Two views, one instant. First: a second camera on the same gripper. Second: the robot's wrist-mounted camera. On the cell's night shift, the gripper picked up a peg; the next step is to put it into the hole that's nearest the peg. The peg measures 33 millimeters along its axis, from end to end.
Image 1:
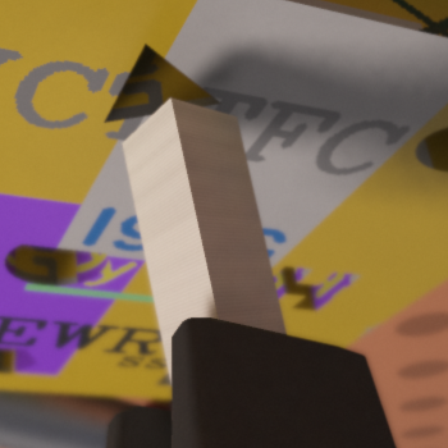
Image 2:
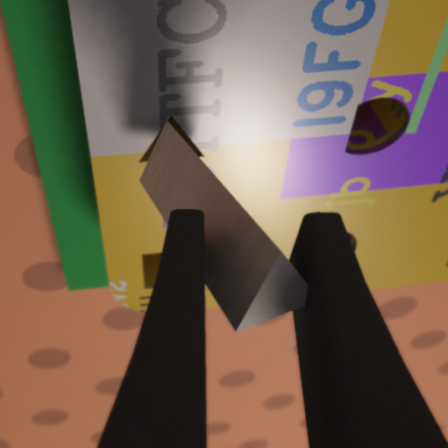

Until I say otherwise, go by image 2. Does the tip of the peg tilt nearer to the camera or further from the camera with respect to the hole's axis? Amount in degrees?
Further, 12 degrees
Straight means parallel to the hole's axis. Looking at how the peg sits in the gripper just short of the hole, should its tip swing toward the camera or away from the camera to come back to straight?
Its tip should swing 12° toward the camera.
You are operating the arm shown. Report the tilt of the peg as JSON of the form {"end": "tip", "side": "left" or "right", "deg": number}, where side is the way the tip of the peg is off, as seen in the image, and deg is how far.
{"end": "tip", "side": "left", "deg": 16}
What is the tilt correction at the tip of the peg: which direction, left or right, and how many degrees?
Right, 16°
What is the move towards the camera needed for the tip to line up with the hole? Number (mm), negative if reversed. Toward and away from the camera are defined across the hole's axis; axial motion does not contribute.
-1.4
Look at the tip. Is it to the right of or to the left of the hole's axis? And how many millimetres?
Left, 0.6 mm
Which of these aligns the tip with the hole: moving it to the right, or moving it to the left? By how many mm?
Right, 0.6 mm
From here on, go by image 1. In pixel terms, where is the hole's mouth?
x=156, y=91
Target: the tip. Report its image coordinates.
x=176, y=120
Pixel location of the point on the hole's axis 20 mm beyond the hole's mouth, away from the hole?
x=177, y=290
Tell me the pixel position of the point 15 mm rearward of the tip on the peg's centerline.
x=212, y=286
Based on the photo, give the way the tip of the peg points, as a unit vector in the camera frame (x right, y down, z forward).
[-0.19, -0.96, 0.19]
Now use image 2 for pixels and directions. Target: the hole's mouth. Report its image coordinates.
x=171, y=145
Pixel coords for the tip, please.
x=169, y=155
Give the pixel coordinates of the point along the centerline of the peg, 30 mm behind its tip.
x=265, y=277
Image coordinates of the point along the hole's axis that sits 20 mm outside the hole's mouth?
x=189, y=244
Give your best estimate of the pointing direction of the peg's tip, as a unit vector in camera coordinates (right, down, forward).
[-0.37, -0.43, 0.83]
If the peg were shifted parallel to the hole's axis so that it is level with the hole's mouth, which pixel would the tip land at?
x=166, y=140
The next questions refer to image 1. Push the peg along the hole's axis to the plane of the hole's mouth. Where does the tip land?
x=173, y=89
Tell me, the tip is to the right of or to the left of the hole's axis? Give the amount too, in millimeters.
Right, 1.5 mm
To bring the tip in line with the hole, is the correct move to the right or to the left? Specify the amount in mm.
Left, 1.5 mm
